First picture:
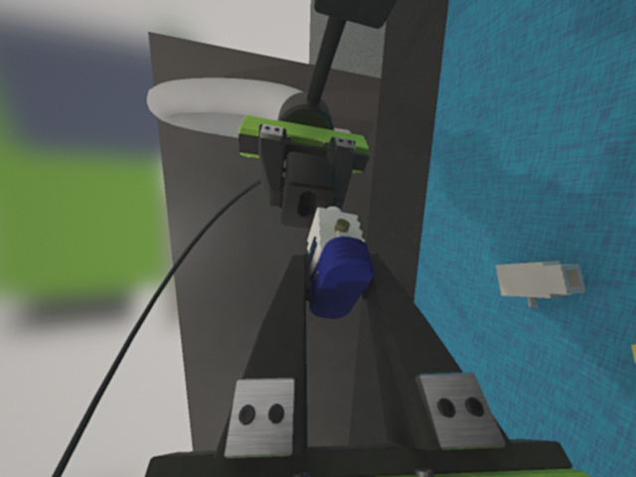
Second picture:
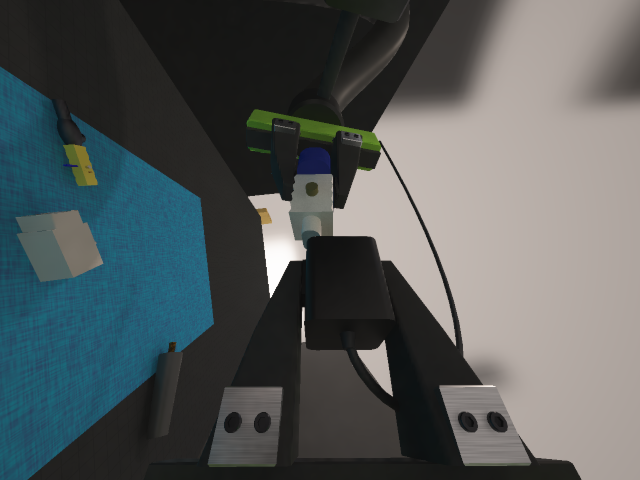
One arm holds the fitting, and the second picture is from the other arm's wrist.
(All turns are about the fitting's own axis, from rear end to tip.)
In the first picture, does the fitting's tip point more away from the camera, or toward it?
away
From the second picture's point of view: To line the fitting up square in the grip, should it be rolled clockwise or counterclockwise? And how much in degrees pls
clockwise, 14°
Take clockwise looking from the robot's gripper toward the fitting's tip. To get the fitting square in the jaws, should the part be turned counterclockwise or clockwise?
counterclockwise
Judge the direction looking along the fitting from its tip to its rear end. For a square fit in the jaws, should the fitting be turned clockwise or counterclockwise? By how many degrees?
clockwise, 14°
